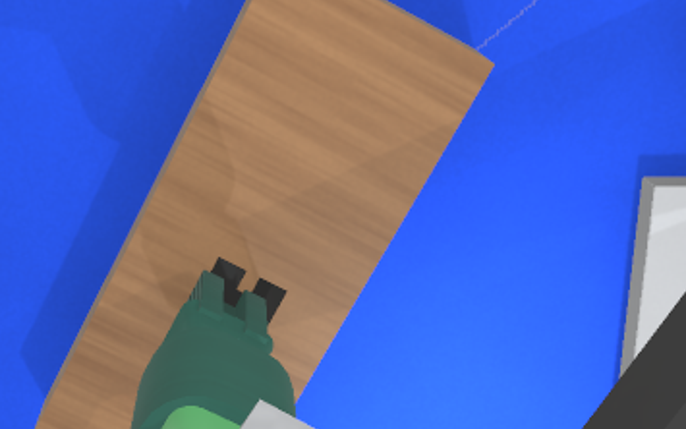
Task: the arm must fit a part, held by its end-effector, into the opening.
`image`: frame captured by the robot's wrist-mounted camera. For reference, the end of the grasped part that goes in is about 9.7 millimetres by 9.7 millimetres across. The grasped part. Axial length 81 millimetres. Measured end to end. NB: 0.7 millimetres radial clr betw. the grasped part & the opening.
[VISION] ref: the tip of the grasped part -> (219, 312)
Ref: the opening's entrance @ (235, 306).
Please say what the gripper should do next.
Shift the part 2 mm right. Then slide it straight in.
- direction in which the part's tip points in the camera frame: [0.00, -0.37, 0.93]
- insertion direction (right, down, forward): [0.00, -0.37, 0.93]
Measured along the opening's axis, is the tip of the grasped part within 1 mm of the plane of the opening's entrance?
no
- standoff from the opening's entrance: 3 mm
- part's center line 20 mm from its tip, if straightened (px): (216, 365)
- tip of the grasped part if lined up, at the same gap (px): (235, 313)
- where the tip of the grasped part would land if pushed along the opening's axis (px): (219, 305)
